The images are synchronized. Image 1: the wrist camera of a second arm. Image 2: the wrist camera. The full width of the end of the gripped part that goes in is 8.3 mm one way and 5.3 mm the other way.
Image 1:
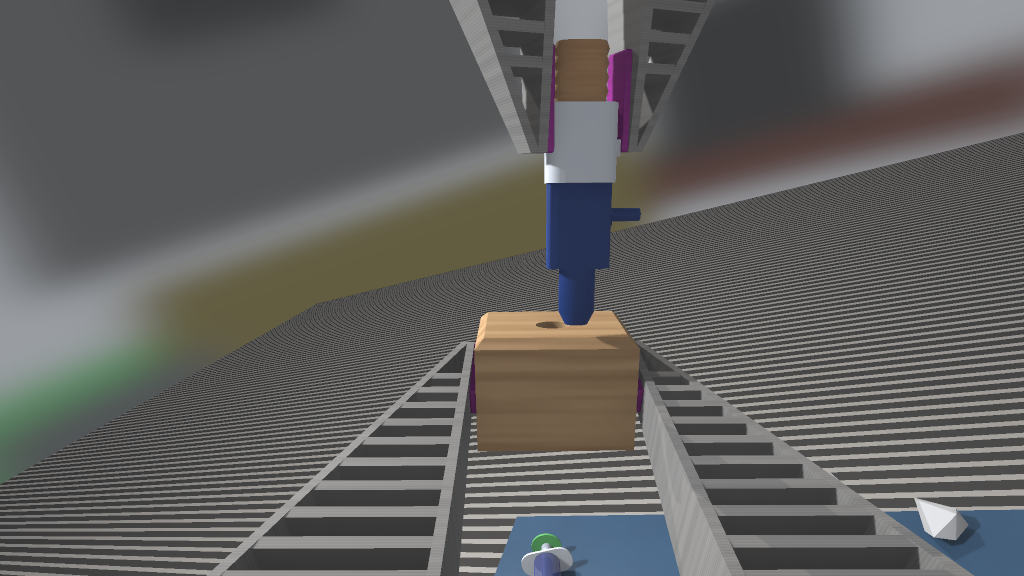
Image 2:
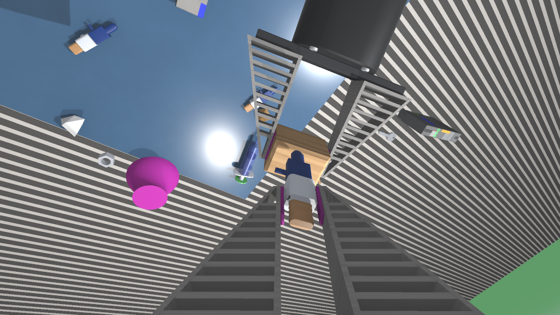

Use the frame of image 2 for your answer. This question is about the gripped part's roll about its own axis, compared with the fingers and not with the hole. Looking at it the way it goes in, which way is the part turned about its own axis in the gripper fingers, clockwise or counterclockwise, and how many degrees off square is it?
19° clockwise
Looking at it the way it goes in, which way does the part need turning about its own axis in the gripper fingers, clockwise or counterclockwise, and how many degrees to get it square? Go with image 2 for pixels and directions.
19° counterclockwise
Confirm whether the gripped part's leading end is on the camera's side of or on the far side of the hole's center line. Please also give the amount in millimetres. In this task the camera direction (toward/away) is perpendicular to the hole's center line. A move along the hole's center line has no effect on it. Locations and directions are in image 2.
Camera's side, 11.0 mm
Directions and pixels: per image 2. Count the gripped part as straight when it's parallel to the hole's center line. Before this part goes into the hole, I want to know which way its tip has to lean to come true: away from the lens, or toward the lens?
Away from the lens
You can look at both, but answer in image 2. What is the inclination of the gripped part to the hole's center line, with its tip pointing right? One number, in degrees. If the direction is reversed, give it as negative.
2
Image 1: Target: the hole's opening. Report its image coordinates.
(552, 324)
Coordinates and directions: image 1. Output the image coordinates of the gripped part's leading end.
(575, 323)
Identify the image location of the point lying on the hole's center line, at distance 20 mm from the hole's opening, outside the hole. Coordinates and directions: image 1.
(553, 247)
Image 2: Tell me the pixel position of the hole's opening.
(297, 164)
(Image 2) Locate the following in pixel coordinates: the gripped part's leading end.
(297, 152)
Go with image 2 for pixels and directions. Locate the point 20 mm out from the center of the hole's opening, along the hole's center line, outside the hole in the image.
(299, 181)
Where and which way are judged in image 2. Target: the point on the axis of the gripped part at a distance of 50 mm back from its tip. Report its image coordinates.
(300, 207)
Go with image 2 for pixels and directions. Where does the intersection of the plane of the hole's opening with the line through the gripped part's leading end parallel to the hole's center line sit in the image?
(296, 150)
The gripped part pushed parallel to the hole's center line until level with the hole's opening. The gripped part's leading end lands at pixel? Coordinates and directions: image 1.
(575, 338)
